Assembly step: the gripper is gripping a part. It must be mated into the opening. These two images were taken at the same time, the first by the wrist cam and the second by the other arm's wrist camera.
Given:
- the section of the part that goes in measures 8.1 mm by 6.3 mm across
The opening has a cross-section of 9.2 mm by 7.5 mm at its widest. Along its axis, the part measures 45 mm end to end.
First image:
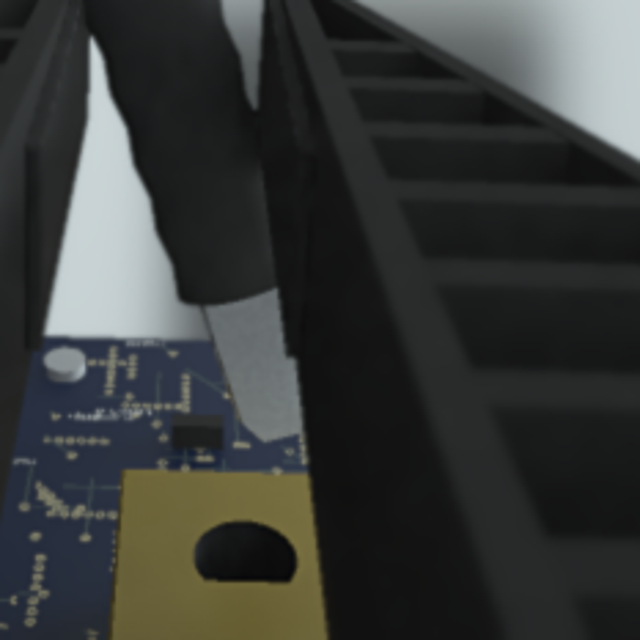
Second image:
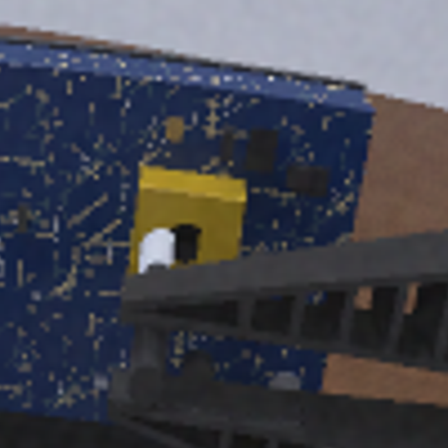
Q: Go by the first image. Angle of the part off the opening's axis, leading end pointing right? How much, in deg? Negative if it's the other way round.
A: 19
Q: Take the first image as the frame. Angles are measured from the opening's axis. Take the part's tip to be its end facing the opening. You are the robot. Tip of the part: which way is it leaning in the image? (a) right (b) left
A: a
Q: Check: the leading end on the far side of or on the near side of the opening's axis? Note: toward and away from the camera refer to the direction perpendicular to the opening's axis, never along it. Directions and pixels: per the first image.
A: Far side
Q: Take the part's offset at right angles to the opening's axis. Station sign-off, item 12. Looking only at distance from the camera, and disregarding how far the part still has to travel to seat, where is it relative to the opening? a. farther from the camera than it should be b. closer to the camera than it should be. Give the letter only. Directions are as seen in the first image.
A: a
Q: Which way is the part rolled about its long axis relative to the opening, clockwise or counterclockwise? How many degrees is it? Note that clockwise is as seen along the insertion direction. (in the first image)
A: 0°
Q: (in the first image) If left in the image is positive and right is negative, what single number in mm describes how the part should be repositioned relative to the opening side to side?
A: +2.8 mm
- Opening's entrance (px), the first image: [245, 557]
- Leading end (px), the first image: [286, 425]
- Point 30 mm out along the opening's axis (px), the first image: [264, 251]
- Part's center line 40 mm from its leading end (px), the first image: [156, 18]
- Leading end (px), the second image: [161, 238]
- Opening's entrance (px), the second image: [185, 243]
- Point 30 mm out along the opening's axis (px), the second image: [185, 291]
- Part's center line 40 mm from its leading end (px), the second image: [147, 368]
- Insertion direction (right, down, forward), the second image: [0.04, -0.50, 0.87]
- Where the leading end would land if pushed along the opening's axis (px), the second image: [162, 225]
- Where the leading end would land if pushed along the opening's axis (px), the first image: [280, 515]
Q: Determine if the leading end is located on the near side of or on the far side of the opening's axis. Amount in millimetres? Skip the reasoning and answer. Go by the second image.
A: Near side, 3.9 mm
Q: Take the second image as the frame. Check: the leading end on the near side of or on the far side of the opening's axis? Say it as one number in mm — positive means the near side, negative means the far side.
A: 3.9
